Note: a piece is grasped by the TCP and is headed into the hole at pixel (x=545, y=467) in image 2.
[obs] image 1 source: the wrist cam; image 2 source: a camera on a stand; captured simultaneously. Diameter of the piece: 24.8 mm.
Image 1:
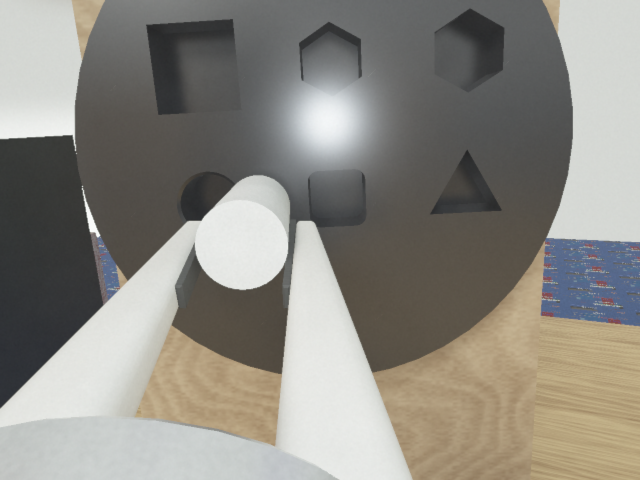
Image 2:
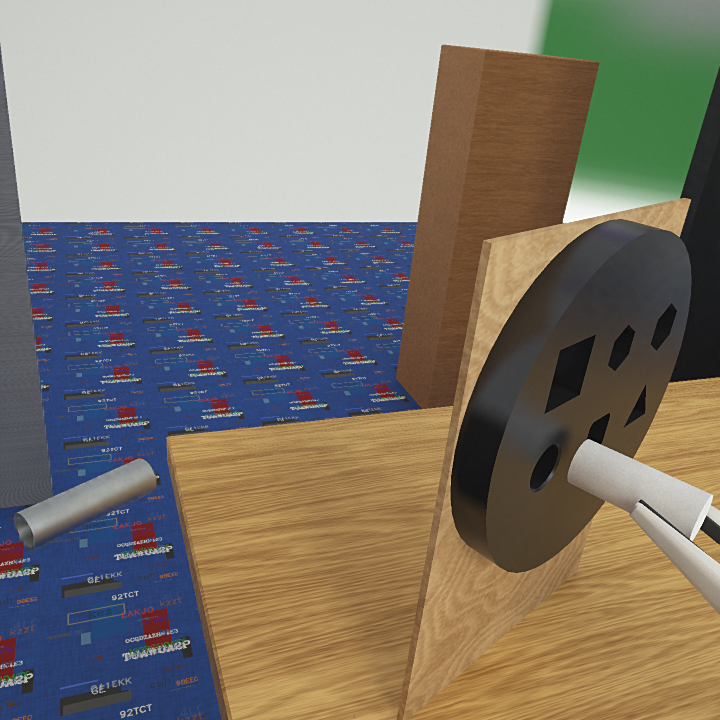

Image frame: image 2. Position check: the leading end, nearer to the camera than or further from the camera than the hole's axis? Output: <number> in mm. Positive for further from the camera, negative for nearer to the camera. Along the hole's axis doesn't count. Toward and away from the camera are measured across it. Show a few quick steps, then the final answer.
Image 2: leading end at (579, 461), hole at (545, 467)
Image 1: leading end at (258, 206), hole at (210, 205)
Let g be the gap along the axis, d the offset away from image 2's camera, and s the offset downward in image 2
s ≈ -11.1 mm
In image 2 it looks 13.0 mm out along the axis: 0.94 g + 0.35 d + 0.01 s = 13.0
In image 1 it looks 11.4 mm across the axis (down is positive): 0.9 d + 0.43 s = 11.4
Solving: g = 7.3 mm, d = 18.0 mm
Answer: 18.0

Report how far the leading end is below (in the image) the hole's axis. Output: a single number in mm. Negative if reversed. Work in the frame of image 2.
-11.1

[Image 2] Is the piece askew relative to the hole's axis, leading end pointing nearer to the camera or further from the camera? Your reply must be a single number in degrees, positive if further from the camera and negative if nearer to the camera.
-3

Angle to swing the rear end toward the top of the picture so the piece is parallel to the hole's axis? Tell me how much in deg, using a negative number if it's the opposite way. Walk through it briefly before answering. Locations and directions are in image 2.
Leading end at (579, 461)
50 mm back along its center line: (676, 507)
If it were straight, that would be at (673, 510)
The difference has a component of 4.0 px toward the top of the picture
At about 2.11 px/mm, that's 4.0 / 2.11 = 1.9 mm
Its rear end leans asin(1.9 / 50) = 2° that way, so its leading end points toward the bottom of the picture
Answer: -2
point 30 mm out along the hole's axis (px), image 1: (189, 220)
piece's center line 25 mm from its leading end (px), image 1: (253, 219)
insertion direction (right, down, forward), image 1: [0.02, -0.24, 0.97]
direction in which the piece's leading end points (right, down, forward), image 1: [-0.05, -0.24, 0.97]
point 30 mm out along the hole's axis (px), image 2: (600, 497)
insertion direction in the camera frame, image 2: [-0.69, -0.37, 0.61]
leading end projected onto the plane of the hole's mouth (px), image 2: (567, 454)
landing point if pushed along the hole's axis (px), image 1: (261, 203)
